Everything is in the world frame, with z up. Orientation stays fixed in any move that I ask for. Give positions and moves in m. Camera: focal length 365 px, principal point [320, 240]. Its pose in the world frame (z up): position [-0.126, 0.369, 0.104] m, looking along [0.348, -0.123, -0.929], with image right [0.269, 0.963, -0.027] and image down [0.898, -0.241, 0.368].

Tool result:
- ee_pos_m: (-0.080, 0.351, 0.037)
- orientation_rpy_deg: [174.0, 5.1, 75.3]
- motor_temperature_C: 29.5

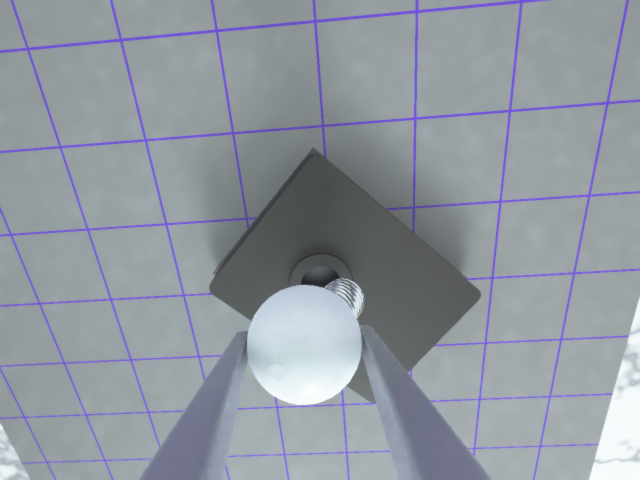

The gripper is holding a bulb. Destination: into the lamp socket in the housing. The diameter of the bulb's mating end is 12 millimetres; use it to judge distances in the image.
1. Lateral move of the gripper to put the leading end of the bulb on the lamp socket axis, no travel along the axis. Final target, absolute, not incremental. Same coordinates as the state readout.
(-0.080, 0.345, 0.038)
